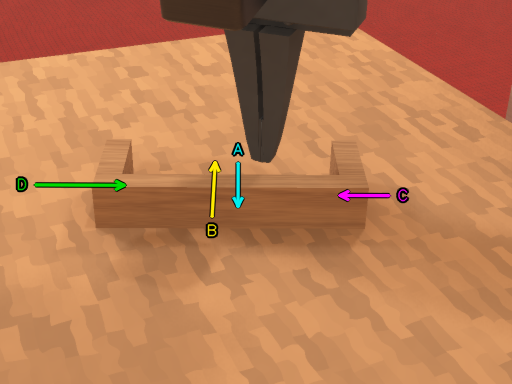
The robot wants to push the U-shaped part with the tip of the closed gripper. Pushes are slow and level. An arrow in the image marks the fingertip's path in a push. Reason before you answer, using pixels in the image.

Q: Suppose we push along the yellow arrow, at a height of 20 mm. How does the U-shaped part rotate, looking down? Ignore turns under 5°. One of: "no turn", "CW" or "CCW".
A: Center of mass: (231, 191)
Path: (212, 216) to (215, 162)
Looking along the push, its line passes 11 mm left of the center of mass.
Pushing on the left turns it clockwise.
Answer: CW
